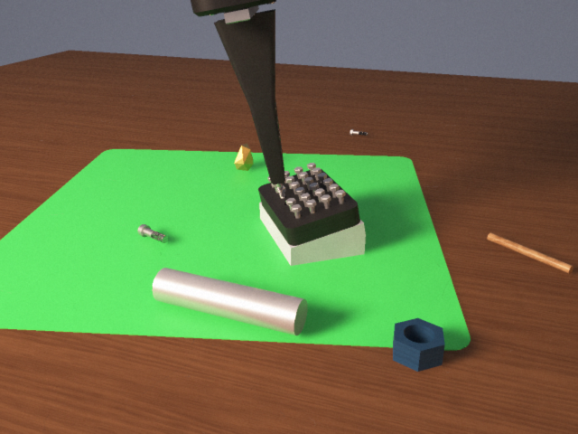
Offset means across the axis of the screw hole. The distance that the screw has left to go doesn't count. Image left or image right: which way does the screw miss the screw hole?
Image left
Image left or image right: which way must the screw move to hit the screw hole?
Image right
